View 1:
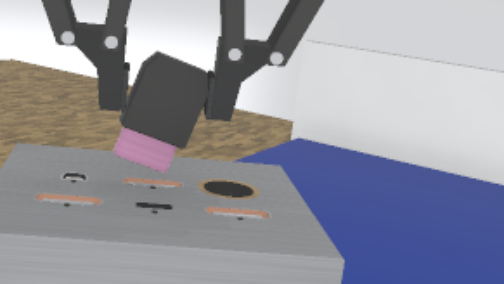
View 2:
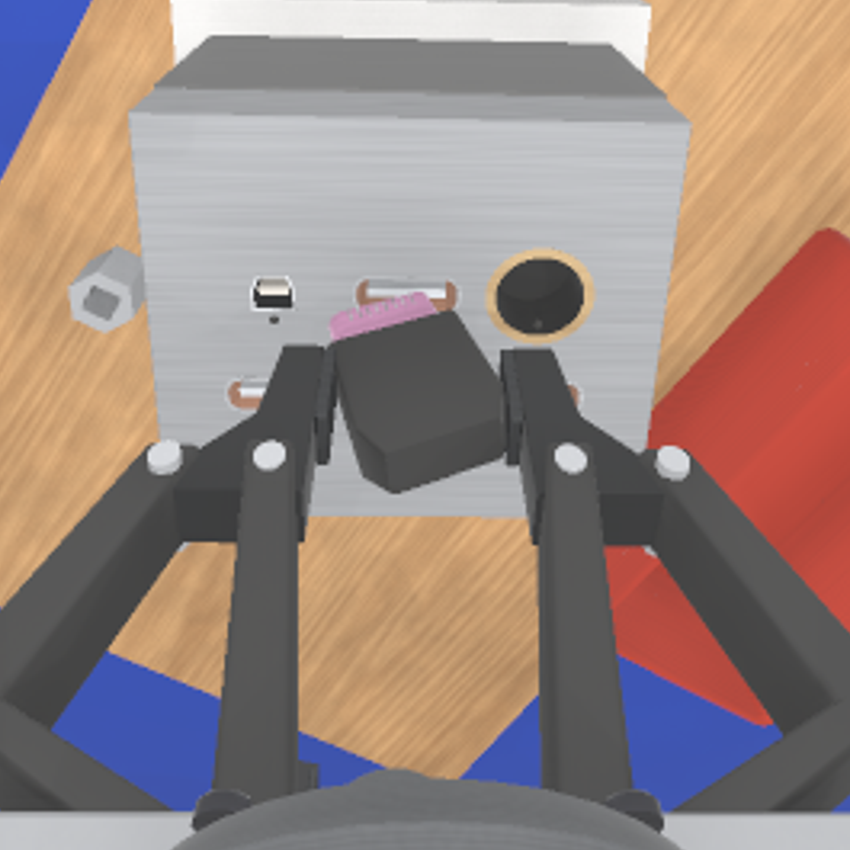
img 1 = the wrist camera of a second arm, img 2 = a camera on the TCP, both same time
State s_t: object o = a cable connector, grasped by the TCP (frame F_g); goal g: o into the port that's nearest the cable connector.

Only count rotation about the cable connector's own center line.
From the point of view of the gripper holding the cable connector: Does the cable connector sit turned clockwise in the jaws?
no

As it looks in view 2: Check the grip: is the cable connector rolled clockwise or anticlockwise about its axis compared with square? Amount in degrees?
7 degrees anticlockwise
